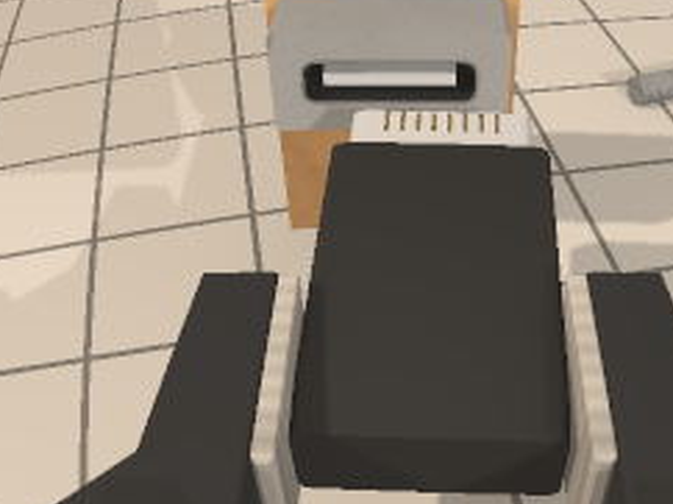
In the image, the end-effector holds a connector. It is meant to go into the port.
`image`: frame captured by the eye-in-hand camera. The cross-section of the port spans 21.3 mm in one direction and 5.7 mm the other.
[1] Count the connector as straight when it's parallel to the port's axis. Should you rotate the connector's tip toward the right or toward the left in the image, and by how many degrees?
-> Toward the left, 2°
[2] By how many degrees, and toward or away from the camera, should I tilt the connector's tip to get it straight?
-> 4 degrees, away from the camera.
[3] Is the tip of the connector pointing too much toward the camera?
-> Yes
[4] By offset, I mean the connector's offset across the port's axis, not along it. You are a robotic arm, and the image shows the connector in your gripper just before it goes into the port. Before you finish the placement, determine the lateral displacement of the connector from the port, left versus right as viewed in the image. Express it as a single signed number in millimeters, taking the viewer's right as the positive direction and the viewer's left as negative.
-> +6.5 mm
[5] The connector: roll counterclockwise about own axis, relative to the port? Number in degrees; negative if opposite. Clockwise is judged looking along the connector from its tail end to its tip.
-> 0
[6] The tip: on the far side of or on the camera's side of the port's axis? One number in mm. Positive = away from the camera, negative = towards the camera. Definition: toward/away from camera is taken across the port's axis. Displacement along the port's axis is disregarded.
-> 0.9
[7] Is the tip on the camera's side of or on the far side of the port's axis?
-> Far side
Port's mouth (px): (389, 82)
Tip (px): (442, 128)
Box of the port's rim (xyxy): [304, 62, 475, 101]
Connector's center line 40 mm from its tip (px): (430, 409)
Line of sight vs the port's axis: 31°
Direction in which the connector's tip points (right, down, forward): [0.04, -0.77, 0.64]
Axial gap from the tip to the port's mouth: 8.7 mm
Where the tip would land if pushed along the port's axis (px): (441, 89)
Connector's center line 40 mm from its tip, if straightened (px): (444, 391)
